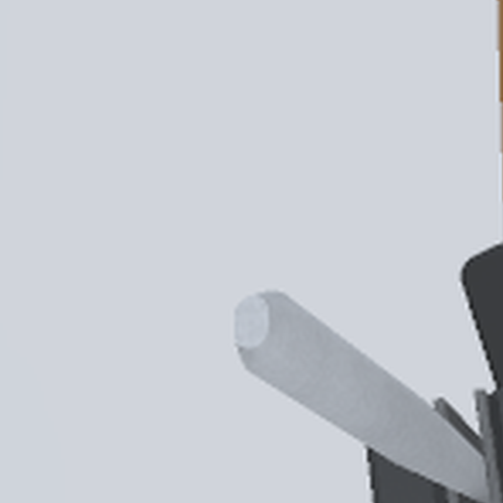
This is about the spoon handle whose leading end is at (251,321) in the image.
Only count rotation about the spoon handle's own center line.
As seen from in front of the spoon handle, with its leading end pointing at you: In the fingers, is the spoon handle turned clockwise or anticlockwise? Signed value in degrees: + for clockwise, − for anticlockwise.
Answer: +8
